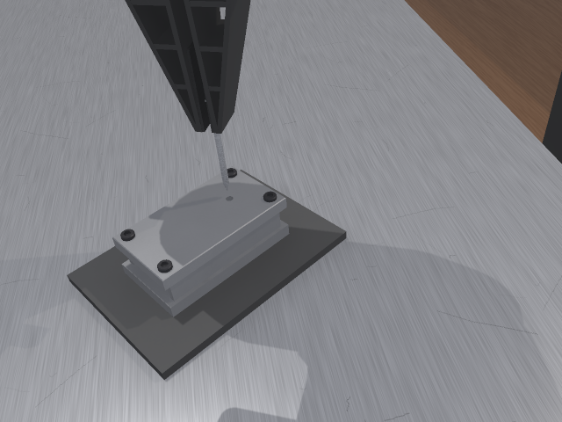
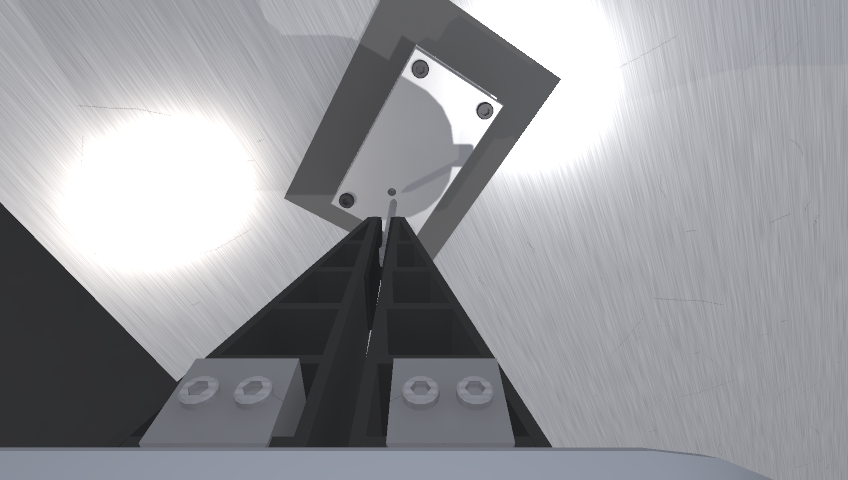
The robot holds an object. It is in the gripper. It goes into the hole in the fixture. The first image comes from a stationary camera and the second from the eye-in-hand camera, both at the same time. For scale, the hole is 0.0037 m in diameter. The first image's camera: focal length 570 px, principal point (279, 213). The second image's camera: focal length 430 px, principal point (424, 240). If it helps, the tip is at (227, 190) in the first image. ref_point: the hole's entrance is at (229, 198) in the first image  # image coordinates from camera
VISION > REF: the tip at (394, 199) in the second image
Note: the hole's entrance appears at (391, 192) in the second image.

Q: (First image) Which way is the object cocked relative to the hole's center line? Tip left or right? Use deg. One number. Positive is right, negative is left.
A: 0

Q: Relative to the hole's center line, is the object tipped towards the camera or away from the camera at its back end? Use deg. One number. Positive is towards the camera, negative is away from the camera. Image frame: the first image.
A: 1

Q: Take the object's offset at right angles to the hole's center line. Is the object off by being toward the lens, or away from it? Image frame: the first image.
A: Away from the lens, 2.1 mm.
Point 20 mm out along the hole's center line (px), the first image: (223, 165)
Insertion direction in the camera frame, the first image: [0.07, 0.76, 0.65]
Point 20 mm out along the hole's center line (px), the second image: (388, 210)
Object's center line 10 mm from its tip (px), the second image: (392, 207)
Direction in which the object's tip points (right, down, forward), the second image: [0.00, -0.45, 0.89]
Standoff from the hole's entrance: 3.7 mm
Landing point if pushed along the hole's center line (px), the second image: (394, 195)
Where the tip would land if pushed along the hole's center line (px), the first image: (228, 196)
